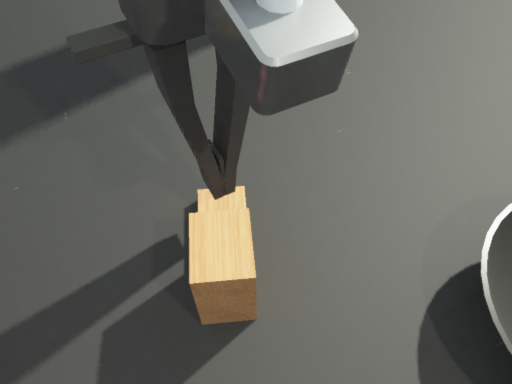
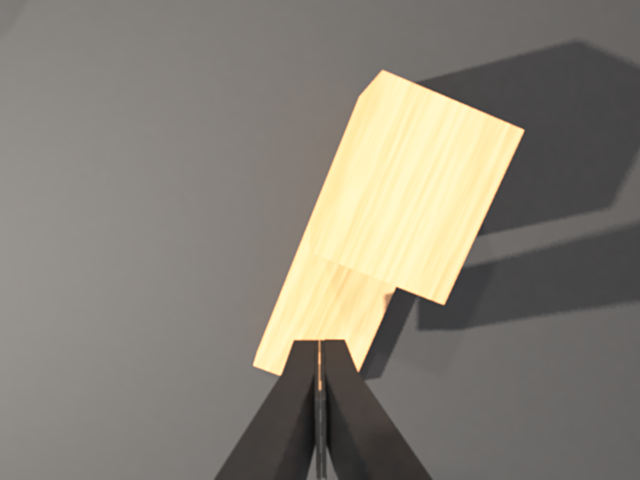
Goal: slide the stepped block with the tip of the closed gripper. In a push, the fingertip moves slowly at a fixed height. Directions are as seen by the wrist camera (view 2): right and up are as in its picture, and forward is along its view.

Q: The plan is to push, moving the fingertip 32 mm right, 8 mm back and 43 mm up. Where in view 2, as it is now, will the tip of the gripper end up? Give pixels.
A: [435, 221]

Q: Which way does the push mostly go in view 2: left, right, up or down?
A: up

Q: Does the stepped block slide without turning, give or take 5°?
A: No.
